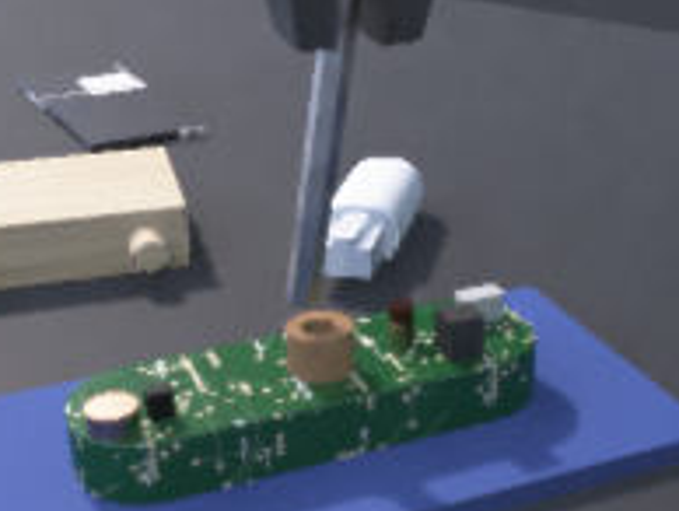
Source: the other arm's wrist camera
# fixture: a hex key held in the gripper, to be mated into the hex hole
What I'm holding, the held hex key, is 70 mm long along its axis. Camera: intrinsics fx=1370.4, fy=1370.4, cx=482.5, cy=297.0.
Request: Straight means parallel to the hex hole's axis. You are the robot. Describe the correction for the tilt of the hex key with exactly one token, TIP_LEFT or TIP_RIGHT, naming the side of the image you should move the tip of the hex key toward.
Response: TIP_RIGHT
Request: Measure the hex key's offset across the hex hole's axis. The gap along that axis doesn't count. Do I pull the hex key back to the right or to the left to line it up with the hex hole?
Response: right
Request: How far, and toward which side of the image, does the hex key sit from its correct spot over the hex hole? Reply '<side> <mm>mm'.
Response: left 2.6mm
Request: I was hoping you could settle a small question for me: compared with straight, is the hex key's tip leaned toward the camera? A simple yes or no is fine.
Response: No
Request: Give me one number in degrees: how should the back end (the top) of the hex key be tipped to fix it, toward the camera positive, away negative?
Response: -4°
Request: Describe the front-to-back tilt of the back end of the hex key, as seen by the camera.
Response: Leaning toward the camera
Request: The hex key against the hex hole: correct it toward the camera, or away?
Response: toward the camera
